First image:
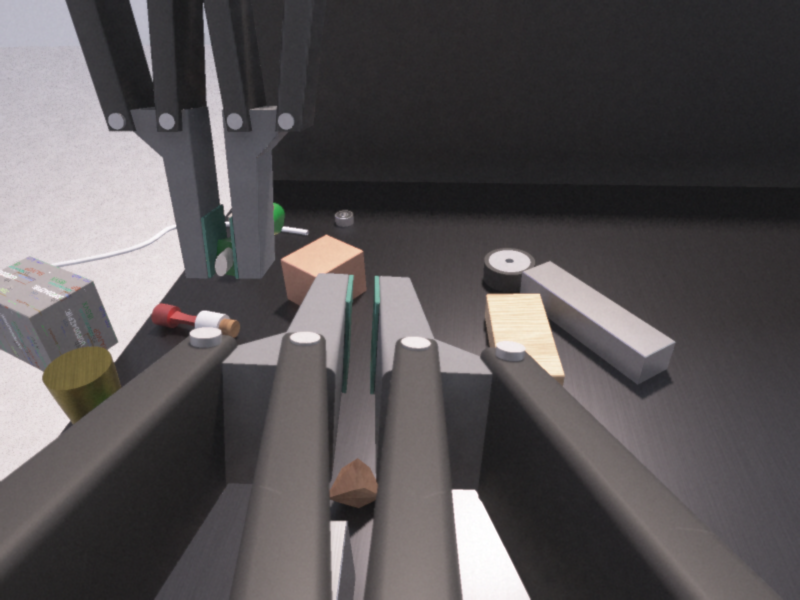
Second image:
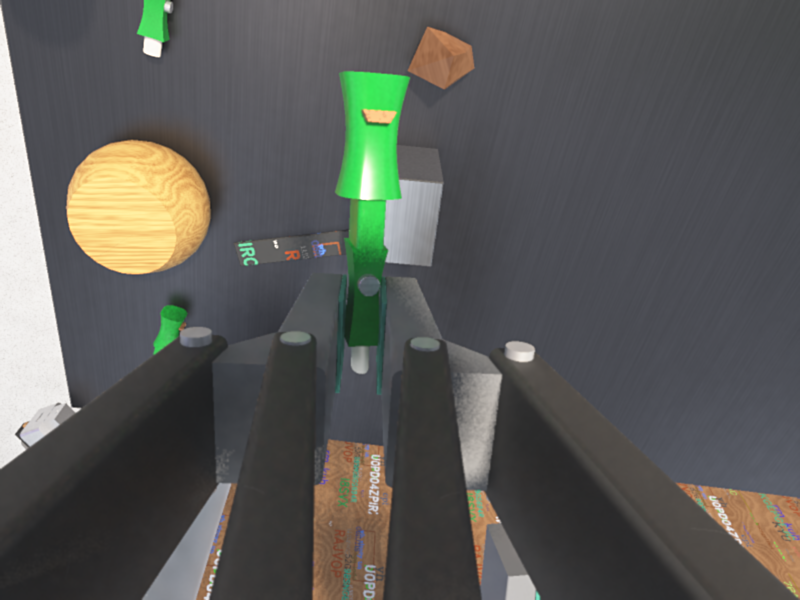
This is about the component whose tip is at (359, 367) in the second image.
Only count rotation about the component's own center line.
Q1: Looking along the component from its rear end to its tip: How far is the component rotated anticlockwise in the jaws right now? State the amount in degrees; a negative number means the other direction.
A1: 11
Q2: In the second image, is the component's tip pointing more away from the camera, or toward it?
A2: away
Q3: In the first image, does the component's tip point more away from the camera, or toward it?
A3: toward
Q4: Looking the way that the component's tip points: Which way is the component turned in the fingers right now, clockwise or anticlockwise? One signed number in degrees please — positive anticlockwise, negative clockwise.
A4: 11
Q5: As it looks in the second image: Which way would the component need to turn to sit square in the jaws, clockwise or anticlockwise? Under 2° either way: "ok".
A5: clockwise
